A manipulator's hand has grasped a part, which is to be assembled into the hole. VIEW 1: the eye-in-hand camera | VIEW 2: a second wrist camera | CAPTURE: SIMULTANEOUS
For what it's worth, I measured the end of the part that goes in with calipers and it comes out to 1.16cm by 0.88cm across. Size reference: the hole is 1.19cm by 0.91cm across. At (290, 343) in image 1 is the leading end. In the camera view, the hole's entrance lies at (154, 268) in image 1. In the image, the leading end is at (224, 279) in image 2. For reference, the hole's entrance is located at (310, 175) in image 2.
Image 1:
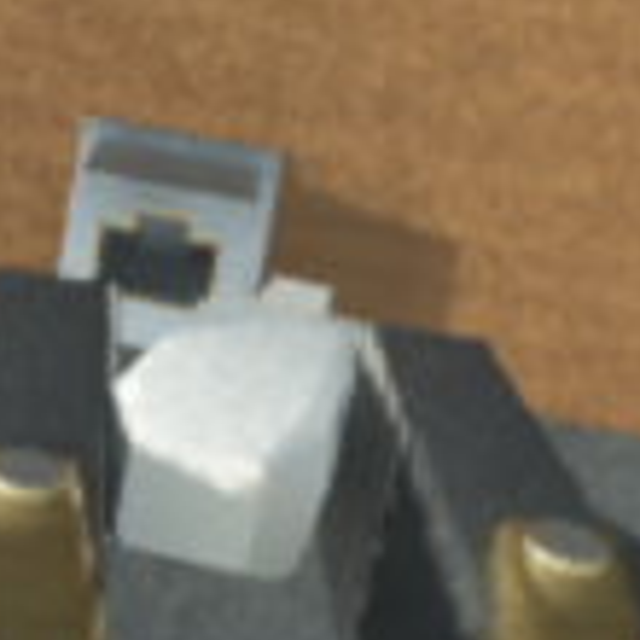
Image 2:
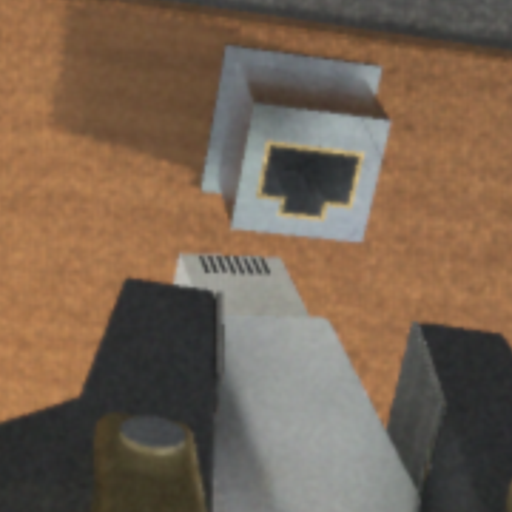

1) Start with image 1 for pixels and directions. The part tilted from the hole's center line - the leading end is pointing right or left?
right

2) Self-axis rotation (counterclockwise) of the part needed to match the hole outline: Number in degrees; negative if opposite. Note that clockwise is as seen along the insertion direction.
0.0

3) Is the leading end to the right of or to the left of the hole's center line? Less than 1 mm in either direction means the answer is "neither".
right

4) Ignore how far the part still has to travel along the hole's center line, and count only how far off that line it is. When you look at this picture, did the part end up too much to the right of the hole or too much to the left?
right

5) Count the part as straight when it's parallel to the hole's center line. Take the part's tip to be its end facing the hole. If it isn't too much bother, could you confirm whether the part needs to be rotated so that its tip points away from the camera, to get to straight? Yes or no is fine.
No

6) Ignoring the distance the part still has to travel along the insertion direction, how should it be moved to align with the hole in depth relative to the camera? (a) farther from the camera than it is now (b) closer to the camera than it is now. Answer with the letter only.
a

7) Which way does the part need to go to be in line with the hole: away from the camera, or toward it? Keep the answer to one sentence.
It needs to go away from the camera.
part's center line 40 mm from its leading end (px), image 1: (211, 468)
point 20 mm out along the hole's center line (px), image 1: (135, 328)
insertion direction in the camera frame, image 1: [0.06, -0.32, 0.95]
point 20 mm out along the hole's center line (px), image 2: (339, 243)
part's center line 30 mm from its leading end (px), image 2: (298, 453)
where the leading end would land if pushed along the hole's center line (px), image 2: (201, 186)
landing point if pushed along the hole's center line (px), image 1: (294, 263)
